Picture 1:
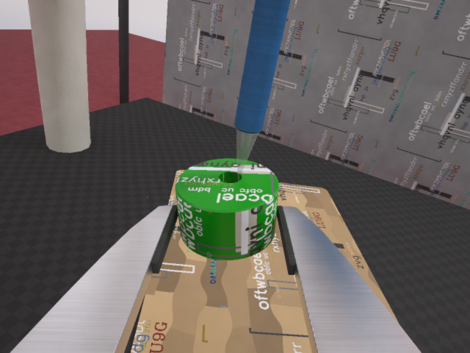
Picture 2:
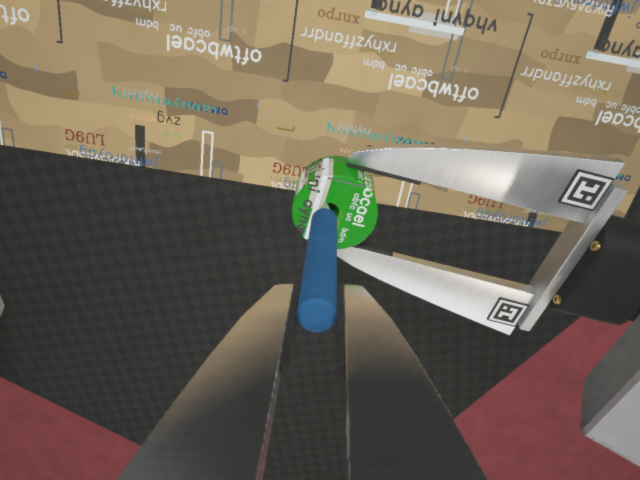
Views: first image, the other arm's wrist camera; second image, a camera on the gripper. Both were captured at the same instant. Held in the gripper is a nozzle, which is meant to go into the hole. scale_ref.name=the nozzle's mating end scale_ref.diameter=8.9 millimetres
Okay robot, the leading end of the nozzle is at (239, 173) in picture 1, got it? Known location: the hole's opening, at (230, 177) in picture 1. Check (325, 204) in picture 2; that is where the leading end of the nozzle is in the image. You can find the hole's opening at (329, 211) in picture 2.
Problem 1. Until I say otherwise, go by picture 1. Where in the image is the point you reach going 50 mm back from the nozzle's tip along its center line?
(264, 45)

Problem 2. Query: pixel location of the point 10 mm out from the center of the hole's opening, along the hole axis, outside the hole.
(230, 155)

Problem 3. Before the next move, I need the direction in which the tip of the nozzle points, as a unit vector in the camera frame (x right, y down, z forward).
[-0.16, 0.87, 0.46]

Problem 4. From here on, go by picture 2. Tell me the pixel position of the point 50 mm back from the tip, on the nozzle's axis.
(321, 250)

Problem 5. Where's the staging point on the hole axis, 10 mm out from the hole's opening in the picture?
(328, 222)

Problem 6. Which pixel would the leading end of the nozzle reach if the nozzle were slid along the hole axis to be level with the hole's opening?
(325, 204)

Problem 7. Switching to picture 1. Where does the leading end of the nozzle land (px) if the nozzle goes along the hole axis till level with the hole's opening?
(239, 173)

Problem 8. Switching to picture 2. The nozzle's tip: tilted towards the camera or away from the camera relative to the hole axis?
Away

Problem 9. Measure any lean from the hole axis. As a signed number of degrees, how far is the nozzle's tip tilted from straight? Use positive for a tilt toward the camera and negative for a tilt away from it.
-10°

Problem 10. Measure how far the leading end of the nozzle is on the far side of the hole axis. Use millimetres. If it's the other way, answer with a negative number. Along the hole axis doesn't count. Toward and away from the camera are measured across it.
-4.0

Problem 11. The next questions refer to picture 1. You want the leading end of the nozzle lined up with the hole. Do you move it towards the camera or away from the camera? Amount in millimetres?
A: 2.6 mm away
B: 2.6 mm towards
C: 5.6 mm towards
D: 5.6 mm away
B
